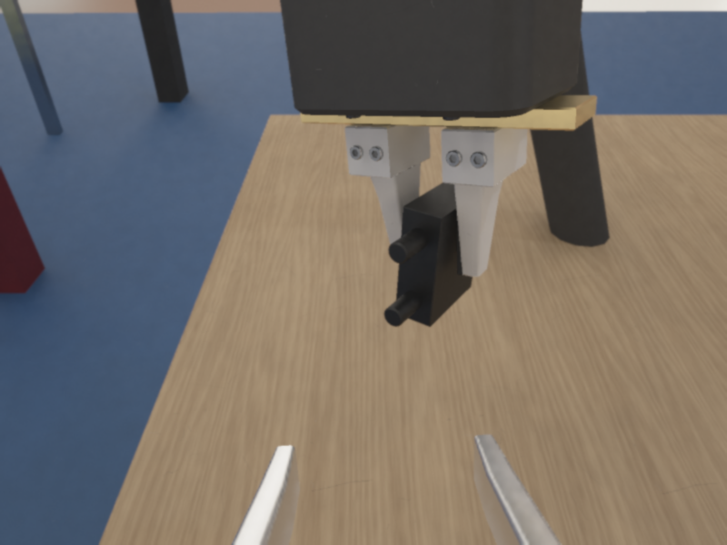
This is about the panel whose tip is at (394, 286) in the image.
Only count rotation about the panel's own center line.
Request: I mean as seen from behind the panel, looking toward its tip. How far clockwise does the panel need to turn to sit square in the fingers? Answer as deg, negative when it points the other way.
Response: 9
